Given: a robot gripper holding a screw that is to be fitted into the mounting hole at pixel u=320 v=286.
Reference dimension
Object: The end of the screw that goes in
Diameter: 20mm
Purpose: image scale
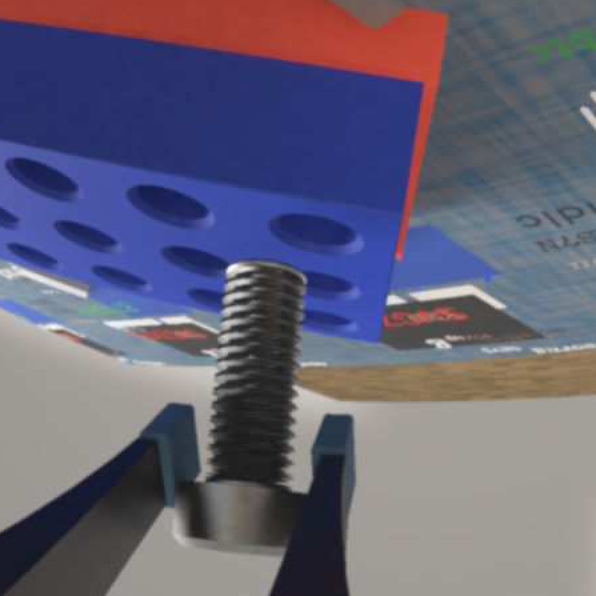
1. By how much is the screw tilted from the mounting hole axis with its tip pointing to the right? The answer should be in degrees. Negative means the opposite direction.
-6
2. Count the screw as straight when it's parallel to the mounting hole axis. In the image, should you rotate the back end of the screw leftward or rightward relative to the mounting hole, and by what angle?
Leftward, 6°
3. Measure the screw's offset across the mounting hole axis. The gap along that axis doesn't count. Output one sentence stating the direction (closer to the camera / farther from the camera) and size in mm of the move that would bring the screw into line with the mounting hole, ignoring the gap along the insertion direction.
Move it 41.2 mm farther from the camera.
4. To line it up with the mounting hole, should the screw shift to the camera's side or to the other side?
the other side
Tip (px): (267, 273)
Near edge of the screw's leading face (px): (268, 259)
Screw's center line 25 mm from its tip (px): (257, 374)
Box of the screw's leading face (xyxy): [230, 258, 304, 287]
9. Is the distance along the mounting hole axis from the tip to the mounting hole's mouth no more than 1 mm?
No
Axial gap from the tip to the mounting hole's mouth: 13.5 mm
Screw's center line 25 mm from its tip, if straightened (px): (244, 373)
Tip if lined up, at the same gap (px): (312, 328)
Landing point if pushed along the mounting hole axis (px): (279, 223)
